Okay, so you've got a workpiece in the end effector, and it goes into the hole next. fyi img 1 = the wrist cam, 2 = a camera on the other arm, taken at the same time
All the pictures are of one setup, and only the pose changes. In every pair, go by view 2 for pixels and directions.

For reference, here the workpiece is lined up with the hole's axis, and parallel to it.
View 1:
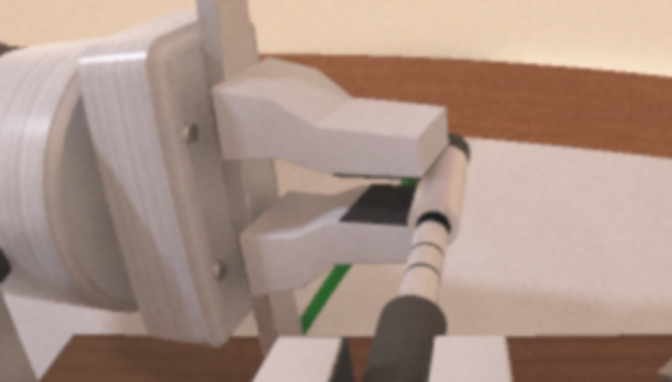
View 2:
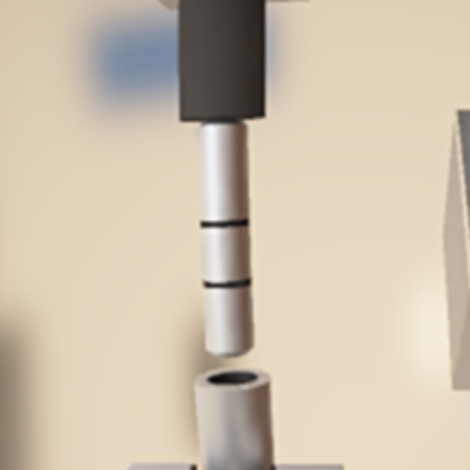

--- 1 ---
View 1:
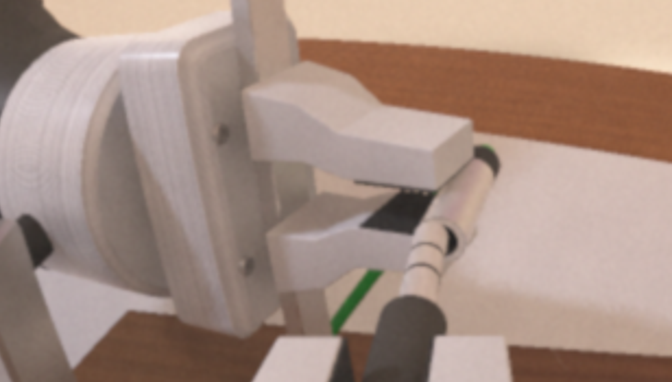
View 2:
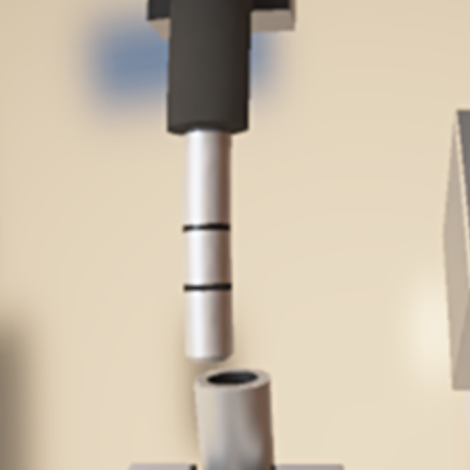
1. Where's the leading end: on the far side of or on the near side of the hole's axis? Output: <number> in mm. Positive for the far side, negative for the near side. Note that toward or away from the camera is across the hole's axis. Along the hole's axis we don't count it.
-0.4
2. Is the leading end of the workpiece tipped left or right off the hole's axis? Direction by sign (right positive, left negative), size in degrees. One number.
-2
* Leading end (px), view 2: (209, 360)
